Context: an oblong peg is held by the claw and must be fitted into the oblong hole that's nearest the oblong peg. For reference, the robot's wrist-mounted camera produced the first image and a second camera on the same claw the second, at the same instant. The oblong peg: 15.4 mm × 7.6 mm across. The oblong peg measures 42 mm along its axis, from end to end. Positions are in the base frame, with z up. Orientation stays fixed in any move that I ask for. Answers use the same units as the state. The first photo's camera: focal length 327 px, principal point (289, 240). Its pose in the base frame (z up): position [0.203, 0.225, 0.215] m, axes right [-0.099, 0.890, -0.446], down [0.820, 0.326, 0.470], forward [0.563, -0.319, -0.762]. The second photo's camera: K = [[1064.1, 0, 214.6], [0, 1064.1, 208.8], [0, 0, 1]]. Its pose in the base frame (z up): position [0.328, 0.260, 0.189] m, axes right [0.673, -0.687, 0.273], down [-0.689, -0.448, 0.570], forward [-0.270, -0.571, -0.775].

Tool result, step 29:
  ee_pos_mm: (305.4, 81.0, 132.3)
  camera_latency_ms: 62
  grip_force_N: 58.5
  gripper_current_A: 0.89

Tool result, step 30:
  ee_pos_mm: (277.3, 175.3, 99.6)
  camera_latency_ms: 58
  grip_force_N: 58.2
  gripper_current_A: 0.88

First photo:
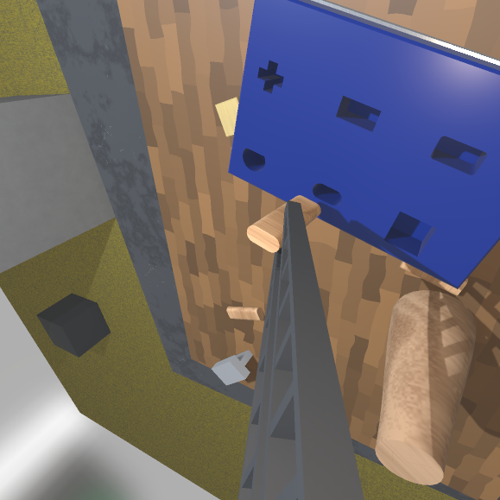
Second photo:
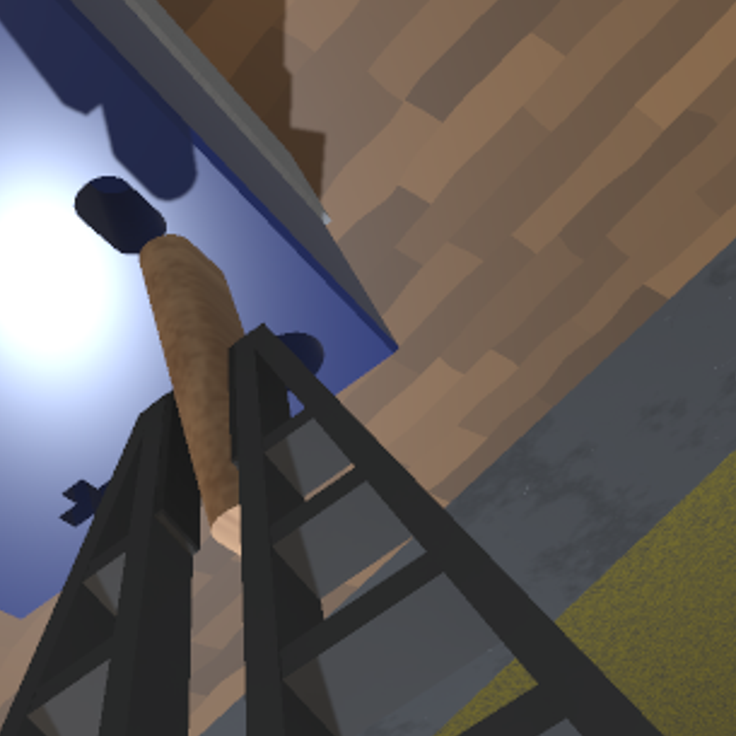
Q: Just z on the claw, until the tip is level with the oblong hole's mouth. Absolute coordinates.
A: (277.3, 175.3, 87.2)

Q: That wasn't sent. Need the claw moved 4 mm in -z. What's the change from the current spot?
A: (0.0, 0.0, -4.0)
